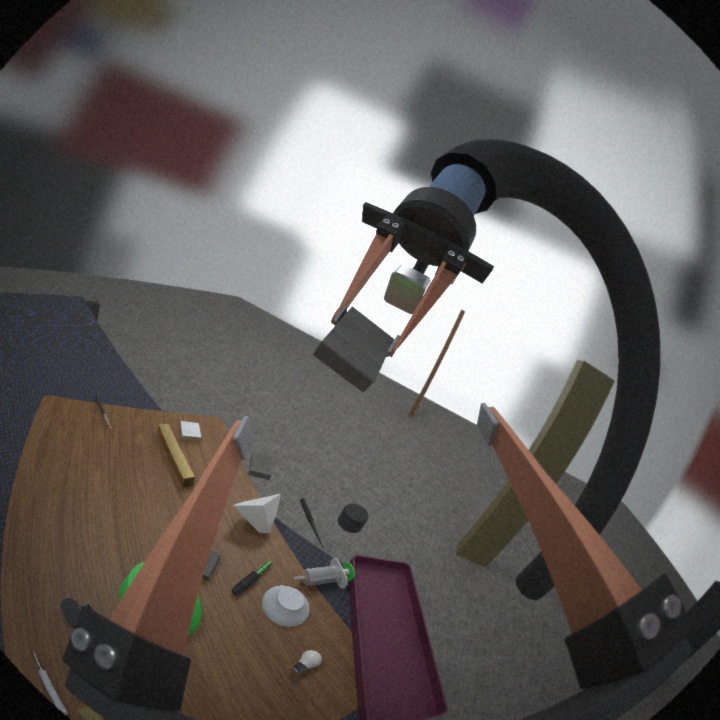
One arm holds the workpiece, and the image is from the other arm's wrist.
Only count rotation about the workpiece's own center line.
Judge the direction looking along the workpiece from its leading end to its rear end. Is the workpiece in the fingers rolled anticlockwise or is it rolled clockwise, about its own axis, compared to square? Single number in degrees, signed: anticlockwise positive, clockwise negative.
-14
